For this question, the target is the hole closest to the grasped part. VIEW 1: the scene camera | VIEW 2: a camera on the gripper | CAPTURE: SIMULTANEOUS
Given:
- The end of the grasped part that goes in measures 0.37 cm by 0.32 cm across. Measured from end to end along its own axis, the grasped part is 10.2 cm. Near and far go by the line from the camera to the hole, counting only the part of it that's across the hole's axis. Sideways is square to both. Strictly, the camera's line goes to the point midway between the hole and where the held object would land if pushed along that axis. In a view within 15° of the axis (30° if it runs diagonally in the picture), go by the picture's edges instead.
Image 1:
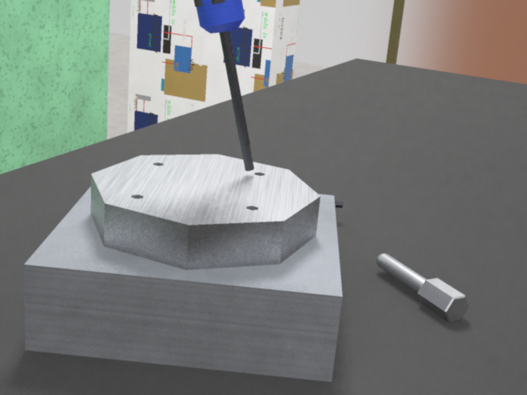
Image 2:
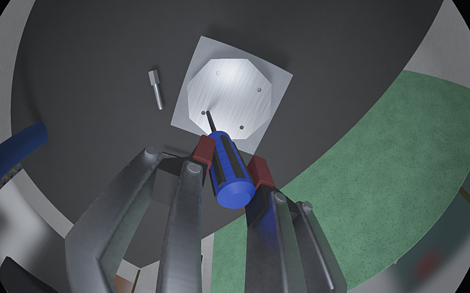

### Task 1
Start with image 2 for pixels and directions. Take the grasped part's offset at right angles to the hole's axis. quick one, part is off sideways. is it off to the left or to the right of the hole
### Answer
to the right

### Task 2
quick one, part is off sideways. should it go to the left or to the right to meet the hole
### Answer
to the left

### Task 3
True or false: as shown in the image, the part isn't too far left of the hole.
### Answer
True

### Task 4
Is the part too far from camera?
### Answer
No

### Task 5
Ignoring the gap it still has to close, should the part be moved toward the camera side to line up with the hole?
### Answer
No

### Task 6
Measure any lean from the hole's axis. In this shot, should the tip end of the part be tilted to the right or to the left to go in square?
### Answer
It should be tilted to the right.

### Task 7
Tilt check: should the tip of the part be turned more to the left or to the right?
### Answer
right

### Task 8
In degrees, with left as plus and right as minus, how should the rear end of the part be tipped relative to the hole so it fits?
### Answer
+15°
